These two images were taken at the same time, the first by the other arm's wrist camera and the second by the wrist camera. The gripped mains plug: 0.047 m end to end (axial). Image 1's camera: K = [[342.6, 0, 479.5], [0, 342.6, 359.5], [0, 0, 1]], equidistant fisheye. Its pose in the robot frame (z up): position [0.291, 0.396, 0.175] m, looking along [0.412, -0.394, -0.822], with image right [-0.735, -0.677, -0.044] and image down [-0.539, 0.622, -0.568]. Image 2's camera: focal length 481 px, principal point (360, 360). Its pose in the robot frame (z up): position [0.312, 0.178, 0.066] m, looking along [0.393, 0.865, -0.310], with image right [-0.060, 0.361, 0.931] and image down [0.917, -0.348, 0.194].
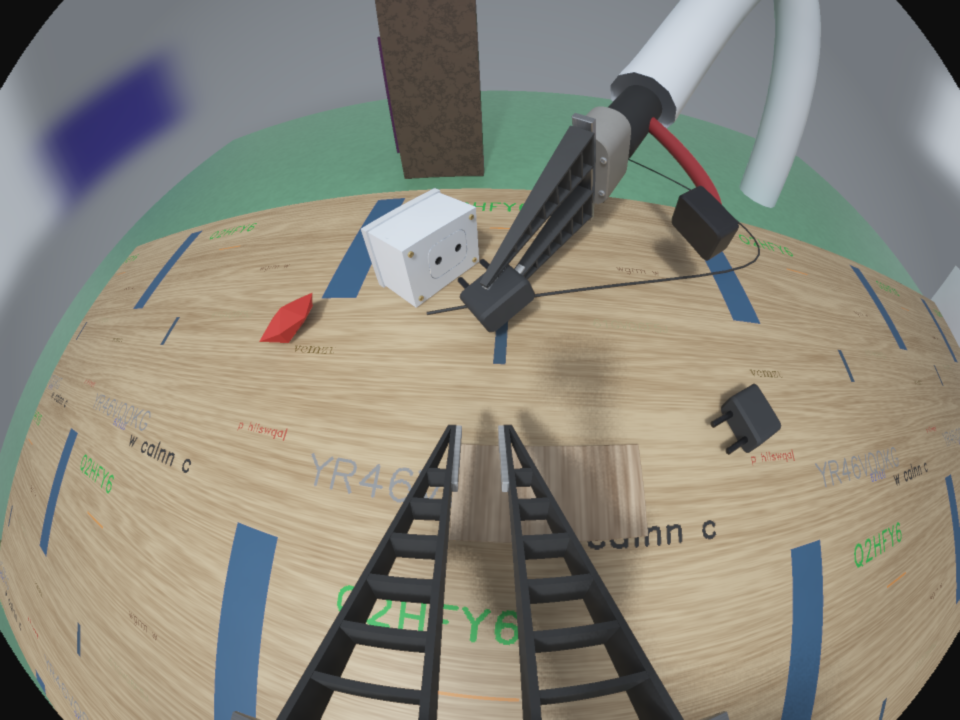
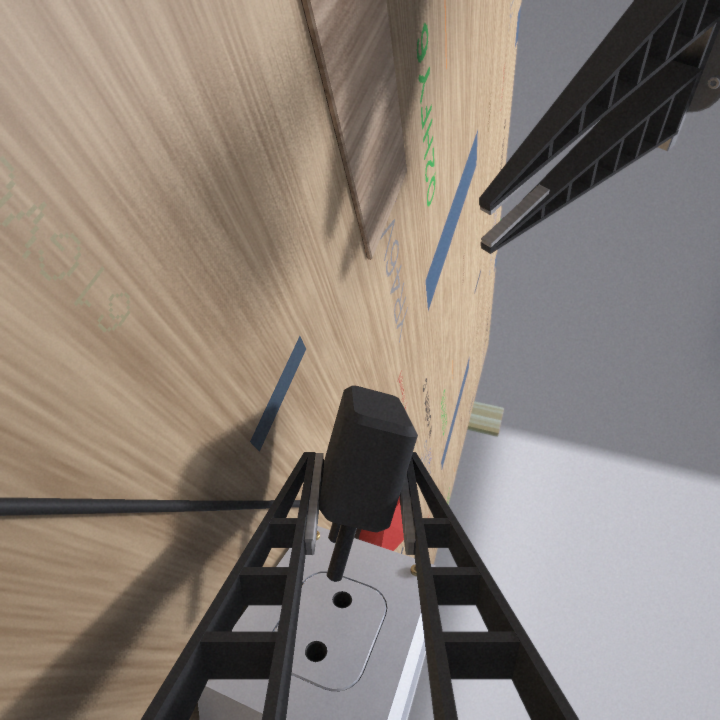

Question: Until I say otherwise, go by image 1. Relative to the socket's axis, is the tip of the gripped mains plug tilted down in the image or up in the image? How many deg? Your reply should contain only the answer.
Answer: 9° up
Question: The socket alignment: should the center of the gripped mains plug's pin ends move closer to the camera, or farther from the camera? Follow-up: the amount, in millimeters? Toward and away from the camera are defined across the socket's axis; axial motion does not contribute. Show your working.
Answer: Image 1: tip at (470, 270), socket at (448, 254)
Image 2: tip at (334, 557), socket at (329, 623)
Let g be the gap along the axis, d the offset away from image 1's camera, and s the offset downward in image 1
s ≈ 2.3 mm
In image 1 it looks 18.2 mm out along the axis: 0.78 g + 0.62 d = 18.2
In image 2 it looks 0.3 mm across the axis (right is positive): -0.95 d - 0.3 s = 0.3
Solving: g = 24.2 mm, d = -1.0 mm
So: 1.0 mm farther
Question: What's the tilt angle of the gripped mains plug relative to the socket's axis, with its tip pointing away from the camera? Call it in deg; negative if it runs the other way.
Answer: 16
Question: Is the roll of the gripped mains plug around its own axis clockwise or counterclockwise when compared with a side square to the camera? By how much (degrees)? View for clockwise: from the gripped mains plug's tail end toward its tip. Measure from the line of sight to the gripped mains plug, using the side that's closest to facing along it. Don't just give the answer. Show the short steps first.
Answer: Across its tip, its midline runs from (457, 281) to (484, 259)
Square to the camera, that would run from (458, 282) to (483, 257)
So it's rolled about 8° clockwise
So: 8° clockwise
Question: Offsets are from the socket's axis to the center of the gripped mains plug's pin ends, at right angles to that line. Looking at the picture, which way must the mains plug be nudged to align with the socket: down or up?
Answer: Up
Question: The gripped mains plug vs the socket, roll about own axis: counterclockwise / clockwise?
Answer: Counterclockwise
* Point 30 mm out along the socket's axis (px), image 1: (480, 271)
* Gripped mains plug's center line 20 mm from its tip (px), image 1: (486, 284)
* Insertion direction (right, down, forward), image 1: [-0.74, -0.54, 0.41]
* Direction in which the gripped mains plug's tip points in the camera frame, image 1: [-0.49, -0.64, 0.60]
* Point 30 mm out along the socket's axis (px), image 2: (333, 548)
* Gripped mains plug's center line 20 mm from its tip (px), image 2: (352, 494)
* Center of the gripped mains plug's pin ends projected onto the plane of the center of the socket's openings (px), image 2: (331, 616)
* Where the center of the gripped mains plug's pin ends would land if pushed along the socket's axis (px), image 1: (446, 256)
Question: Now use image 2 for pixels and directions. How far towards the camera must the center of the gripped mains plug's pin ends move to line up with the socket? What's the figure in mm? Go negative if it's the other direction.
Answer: 2.5
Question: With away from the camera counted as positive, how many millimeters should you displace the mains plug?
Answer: -2.5 mm
